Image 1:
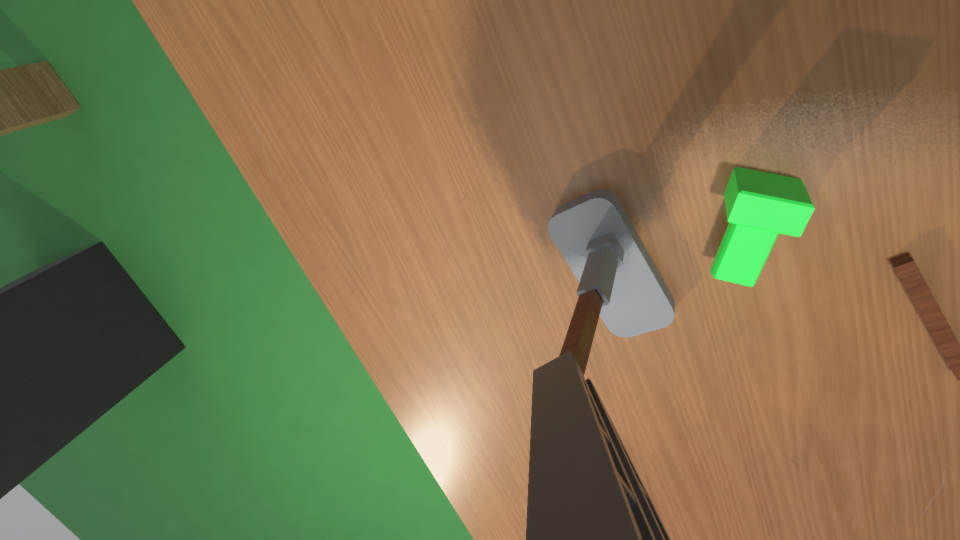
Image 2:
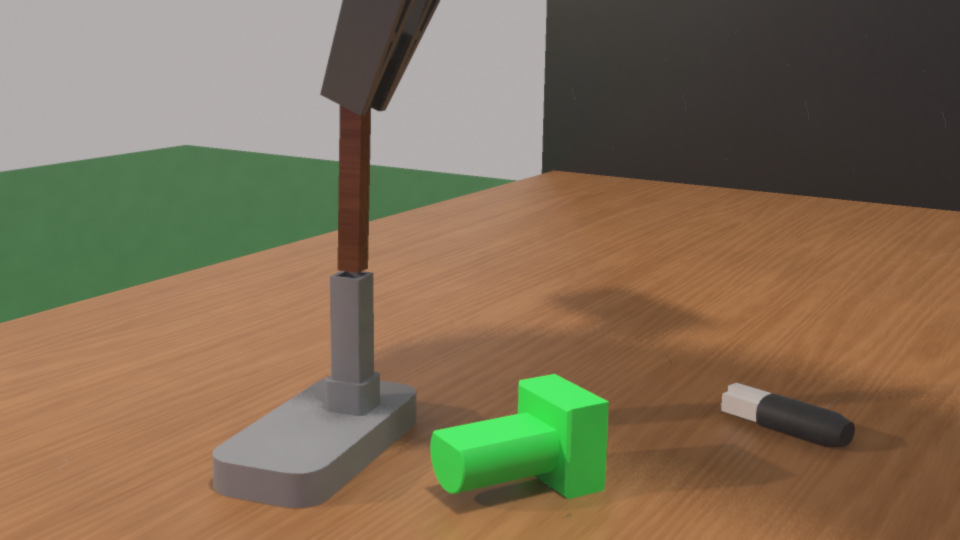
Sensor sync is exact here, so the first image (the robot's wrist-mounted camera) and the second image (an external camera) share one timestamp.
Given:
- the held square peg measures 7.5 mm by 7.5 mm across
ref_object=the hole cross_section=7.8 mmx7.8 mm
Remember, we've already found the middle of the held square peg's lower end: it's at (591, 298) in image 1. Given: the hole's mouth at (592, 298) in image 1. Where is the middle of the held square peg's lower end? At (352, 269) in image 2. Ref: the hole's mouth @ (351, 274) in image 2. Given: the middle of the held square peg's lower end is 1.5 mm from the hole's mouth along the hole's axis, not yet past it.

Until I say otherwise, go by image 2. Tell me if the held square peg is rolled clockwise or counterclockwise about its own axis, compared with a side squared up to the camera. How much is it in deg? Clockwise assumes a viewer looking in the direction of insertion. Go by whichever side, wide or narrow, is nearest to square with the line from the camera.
clockwise, 26°
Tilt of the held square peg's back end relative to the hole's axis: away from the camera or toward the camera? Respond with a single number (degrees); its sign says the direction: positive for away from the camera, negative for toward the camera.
1
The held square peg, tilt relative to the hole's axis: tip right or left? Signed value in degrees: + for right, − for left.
-2
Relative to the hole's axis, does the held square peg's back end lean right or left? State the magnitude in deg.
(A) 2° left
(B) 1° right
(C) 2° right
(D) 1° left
C
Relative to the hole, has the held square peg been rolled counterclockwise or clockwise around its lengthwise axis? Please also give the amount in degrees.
0°
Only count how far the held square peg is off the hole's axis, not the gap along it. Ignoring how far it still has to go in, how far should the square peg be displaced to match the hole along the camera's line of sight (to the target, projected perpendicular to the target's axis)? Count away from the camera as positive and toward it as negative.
-1 mm
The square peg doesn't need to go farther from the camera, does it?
No, it doesn't.
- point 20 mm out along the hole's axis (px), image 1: (585, 325)
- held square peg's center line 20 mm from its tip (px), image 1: (583, 324)
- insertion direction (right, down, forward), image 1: [0.32, -0.52, 0.79]
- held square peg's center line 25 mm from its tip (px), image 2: (354, 194)
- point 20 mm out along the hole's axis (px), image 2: (350, 214)
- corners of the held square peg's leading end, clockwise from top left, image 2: (337, 270), (347, 266), (368, 268), (358, 272)
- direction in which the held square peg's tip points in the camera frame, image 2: [-0.04, 0.98, 0.22]
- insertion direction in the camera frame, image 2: [-0.02, 0.97, 0.24]
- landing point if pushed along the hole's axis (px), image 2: (352, 274)
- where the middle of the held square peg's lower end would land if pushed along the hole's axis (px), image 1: (591, 296)
